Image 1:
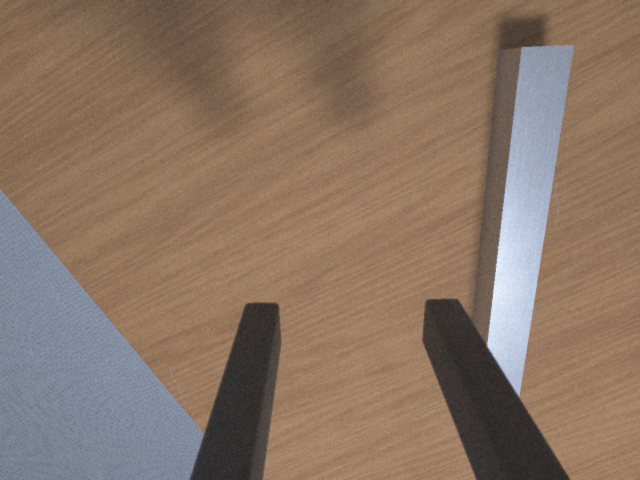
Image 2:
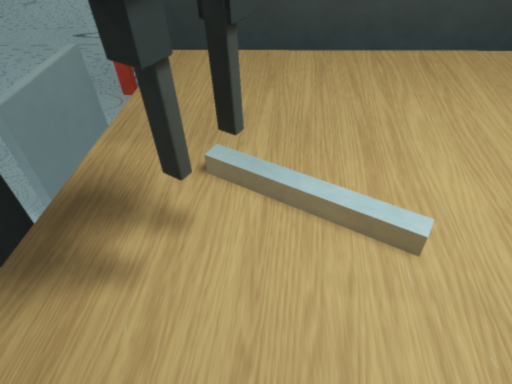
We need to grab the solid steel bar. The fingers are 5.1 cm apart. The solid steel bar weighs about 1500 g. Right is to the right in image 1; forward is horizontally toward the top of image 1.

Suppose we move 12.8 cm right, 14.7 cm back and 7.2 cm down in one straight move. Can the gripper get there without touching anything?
Yes
